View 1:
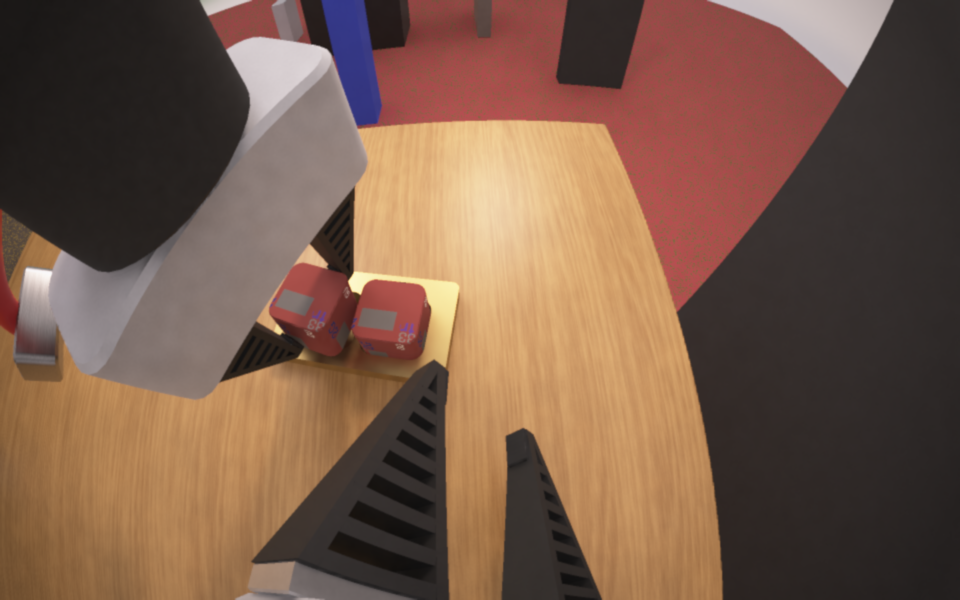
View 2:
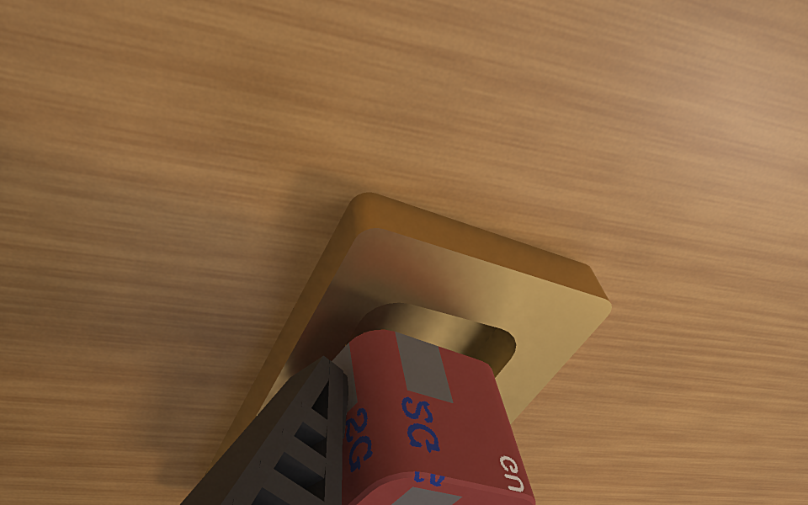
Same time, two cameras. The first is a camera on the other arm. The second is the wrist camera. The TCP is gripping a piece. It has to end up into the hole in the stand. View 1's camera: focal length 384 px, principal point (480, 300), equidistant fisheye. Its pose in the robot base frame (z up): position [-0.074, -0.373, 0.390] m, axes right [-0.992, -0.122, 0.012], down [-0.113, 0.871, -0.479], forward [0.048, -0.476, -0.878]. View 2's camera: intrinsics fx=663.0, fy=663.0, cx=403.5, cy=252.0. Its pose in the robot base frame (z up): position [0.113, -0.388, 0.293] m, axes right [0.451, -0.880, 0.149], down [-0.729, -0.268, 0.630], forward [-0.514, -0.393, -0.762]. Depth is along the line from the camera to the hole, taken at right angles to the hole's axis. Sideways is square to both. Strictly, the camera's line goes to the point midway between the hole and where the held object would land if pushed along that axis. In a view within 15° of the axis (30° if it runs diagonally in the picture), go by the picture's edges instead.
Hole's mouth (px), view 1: (329, 317)
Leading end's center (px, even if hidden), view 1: (323, 323)
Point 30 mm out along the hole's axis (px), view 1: (310, 291)
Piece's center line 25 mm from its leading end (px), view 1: (310, 299)
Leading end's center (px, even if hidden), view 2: (389, 393)
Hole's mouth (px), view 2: (415, 373)
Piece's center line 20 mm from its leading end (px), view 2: (406, 483)
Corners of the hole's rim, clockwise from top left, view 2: (376, 294), (529, 336), (446, 436), (305, 410)
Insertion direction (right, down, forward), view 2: [-0.15, -0.63, 0.76]
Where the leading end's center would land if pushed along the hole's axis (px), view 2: (386, 371)
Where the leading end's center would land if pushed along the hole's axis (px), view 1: (327, 327)
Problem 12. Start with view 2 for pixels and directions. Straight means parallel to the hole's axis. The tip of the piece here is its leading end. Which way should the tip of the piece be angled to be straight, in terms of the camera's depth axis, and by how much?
Away from the camera, 4°
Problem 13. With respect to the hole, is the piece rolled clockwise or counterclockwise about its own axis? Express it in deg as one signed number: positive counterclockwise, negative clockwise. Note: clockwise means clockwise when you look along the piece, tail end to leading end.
-8
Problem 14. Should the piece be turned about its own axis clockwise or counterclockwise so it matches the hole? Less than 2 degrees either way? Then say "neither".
Counterclockwise
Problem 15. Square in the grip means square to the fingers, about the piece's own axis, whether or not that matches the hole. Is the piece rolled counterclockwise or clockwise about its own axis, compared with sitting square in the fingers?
Counterclockwise
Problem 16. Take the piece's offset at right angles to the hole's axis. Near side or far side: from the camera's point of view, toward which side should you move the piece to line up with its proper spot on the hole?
Far side
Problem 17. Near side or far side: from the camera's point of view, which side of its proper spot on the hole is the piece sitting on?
Near side
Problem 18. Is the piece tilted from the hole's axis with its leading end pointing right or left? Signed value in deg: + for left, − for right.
1
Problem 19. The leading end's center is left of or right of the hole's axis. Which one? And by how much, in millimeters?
Left, 6.1 mm
